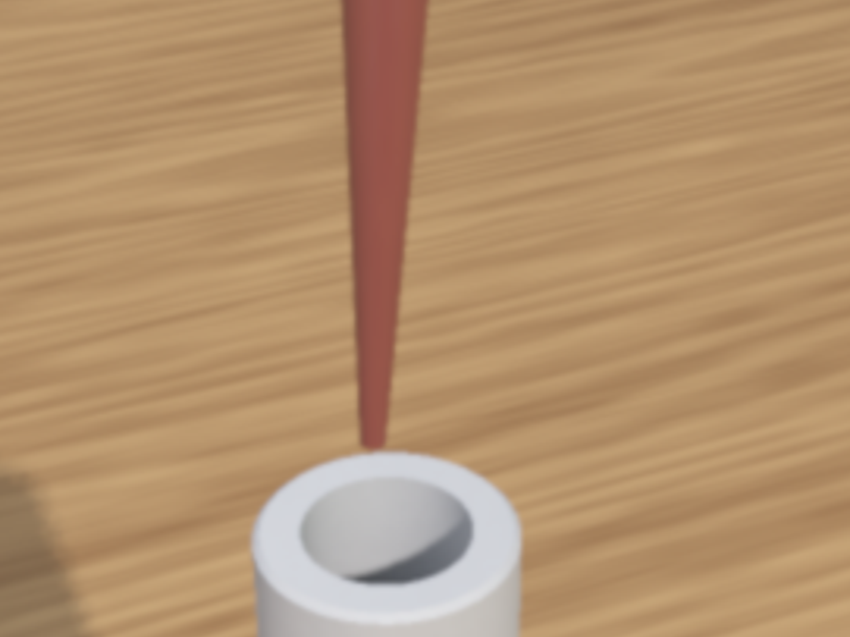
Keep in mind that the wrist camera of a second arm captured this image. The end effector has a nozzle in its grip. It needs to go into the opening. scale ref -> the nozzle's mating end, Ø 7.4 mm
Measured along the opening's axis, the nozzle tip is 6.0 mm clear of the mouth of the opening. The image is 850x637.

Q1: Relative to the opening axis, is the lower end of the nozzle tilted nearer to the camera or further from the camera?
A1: Nearer
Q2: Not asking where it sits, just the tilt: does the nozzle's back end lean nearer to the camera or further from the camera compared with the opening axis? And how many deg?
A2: Further, 4 degrees
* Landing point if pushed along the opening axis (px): (374, 529)
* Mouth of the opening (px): (386, 529)
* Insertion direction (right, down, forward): [0.00, 0.84, 0.55]
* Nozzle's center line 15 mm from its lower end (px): (379, 194)
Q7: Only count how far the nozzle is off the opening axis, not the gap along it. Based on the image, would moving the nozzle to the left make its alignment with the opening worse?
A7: Yes
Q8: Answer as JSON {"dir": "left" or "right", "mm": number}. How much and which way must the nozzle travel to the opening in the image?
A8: {"dir": "right", "mm": 0.7}
